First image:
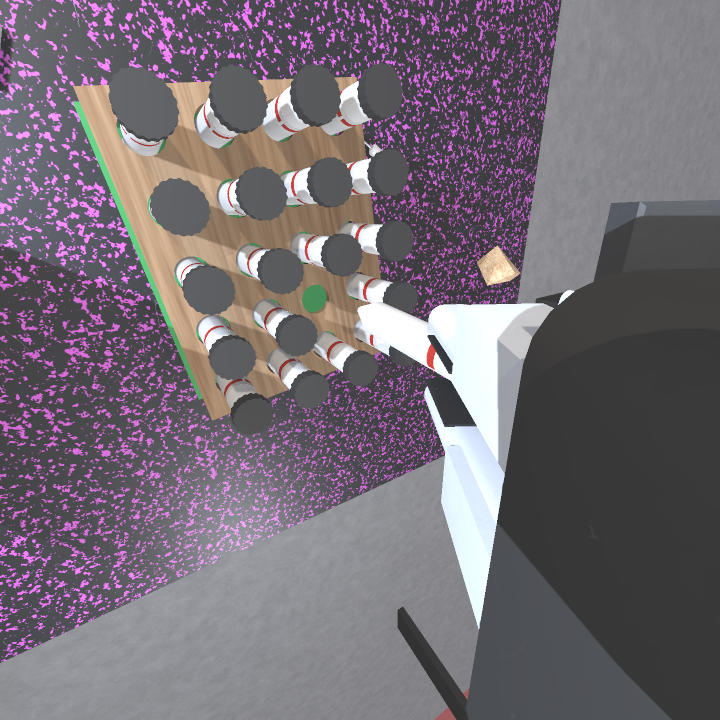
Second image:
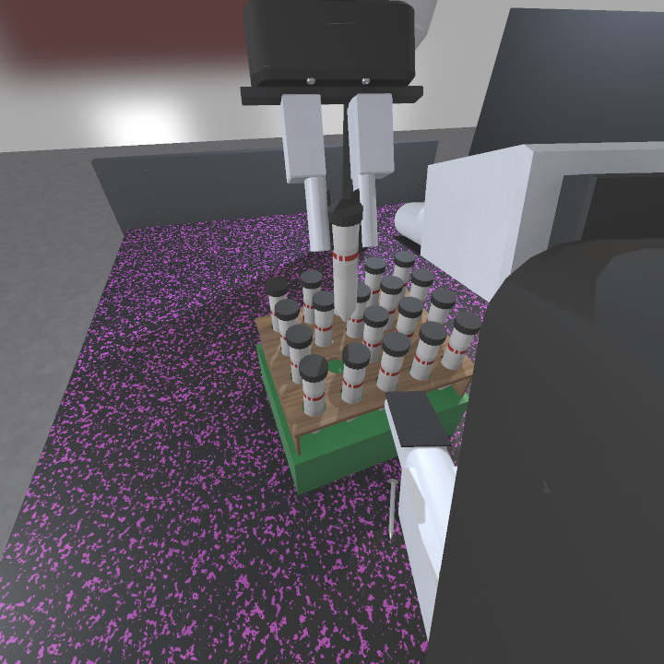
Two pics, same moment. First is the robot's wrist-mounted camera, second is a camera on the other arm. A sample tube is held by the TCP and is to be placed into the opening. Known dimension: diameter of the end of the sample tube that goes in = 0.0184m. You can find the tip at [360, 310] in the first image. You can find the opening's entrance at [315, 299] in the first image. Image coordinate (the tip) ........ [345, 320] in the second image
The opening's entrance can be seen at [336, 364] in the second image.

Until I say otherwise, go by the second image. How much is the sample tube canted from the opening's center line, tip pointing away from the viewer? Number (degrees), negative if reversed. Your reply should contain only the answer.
2
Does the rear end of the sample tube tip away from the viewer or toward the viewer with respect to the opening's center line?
Toward
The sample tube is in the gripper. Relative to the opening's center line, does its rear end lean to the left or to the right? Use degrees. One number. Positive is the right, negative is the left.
-3
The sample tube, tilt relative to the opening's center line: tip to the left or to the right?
Right
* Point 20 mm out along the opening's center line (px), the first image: [327, 304]
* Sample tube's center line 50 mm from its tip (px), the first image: [415, 338]
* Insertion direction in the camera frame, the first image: [-0.51, -0.33, 0.80]
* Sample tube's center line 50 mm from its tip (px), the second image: [345, 273]
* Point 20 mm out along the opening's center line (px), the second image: [337, 351]
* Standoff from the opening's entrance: 62 mm
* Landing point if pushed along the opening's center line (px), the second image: [342, 365]
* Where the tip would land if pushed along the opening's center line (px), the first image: [317, 291]
